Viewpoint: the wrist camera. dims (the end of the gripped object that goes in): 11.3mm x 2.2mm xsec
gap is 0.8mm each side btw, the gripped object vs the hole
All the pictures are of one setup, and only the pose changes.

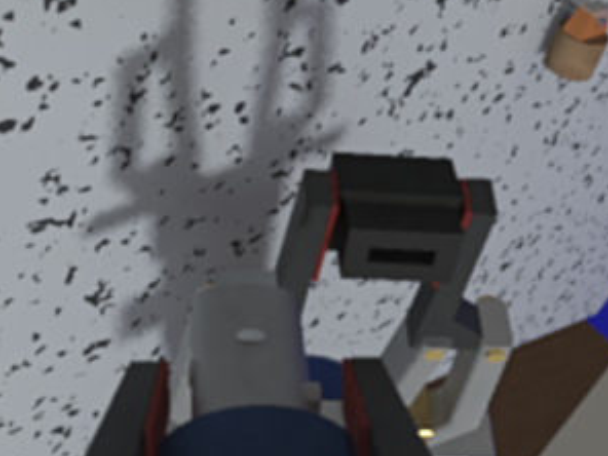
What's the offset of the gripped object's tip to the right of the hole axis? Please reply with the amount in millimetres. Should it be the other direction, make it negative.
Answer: -29.5
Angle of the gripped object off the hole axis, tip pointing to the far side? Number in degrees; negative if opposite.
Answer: -1
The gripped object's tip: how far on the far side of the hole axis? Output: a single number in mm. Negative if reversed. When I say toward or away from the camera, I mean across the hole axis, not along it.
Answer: -8.0
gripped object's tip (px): (244, 274)

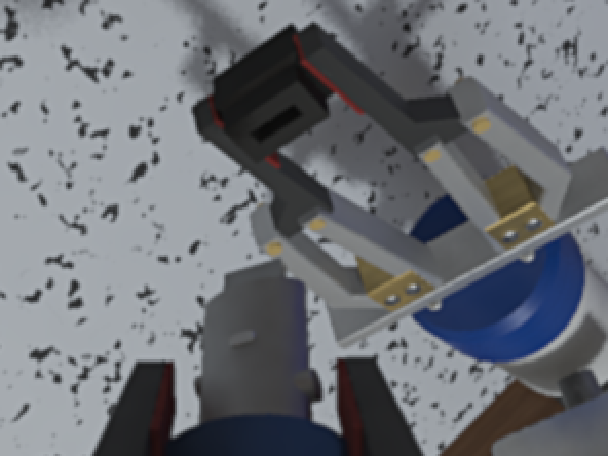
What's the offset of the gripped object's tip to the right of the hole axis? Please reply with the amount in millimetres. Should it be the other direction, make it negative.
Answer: -6.8
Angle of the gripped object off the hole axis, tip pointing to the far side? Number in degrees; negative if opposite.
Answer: -2
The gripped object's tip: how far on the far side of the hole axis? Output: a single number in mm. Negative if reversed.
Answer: -10.6
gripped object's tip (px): (254, 269)

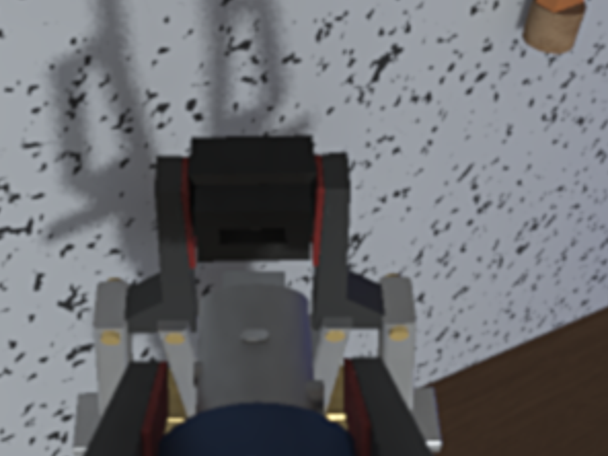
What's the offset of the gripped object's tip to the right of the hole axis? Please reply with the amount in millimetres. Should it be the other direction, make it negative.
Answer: 0.0
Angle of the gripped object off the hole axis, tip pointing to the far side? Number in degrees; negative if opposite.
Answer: 0
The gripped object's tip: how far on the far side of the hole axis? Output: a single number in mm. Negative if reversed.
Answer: 0.0
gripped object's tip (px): (254, 275)

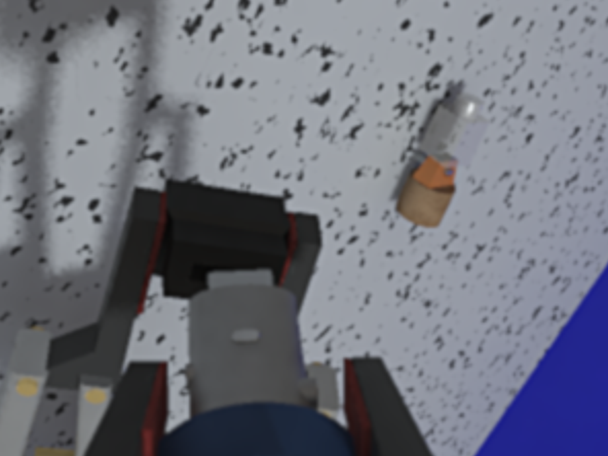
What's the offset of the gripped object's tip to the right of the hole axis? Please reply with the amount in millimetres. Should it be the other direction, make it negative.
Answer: 2.8
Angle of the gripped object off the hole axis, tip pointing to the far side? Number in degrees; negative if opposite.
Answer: -11
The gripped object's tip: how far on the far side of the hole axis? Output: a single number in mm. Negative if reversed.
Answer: -4.1
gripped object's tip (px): (239, 275)

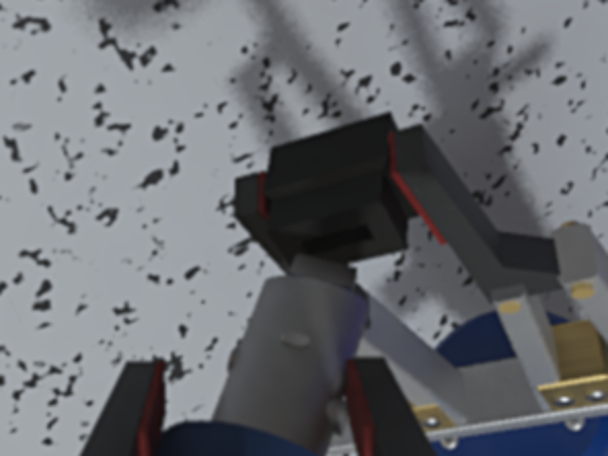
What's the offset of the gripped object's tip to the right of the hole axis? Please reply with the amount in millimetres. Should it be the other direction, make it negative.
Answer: -1.2
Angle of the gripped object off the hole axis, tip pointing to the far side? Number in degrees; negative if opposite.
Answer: -6
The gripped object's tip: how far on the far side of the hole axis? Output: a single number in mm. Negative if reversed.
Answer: 2.4
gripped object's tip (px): (327, 264)

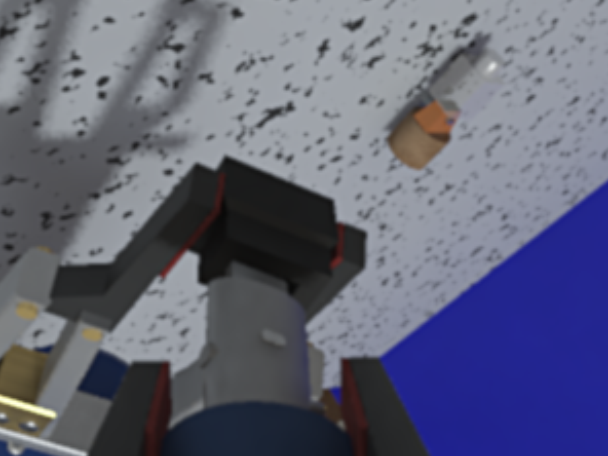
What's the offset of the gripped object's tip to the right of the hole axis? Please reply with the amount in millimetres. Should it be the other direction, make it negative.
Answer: -1.5
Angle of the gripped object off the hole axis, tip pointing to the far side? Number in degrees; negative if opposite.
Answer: 0
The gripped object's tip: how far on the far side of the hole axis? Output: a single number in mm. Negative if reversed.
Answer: -3.4
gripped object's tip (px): (256, 275)

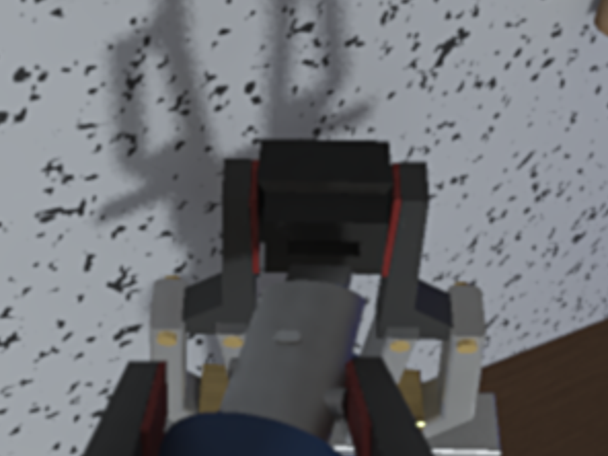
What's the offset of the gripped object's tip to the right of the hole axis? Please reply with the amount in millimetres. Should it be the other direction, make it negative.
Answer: -0.5
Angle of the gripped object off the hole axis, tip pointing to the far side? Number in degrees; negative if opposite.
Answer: -3
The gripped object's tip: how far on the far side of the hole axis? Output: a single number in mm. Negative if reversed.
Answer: 1.6
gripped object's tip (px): (321, 269)
